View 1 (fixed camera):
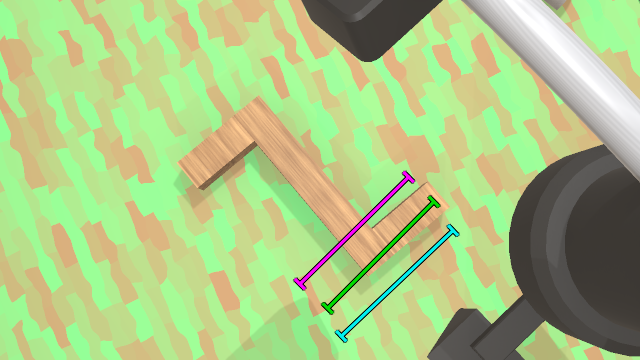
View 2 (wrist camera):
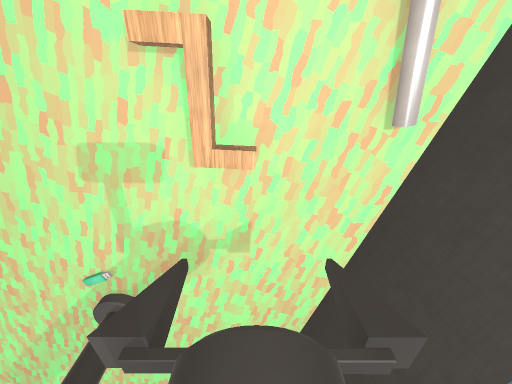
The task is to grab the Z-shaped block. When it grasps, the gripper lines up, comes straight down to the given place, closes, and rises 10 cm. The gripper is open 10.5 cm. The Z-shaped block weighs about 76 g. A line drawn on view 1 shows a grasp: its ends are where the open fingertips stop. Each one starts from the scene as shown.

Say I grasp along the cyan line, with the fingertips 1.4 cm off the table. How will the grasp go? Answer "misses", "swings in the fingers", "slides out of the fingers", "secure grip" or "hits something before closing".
misses

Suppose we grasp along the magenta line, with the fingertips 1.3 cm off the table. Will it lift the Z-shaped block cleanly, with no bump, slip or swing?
Yes.

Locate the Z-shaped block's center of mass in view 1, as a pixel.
[313, 185]
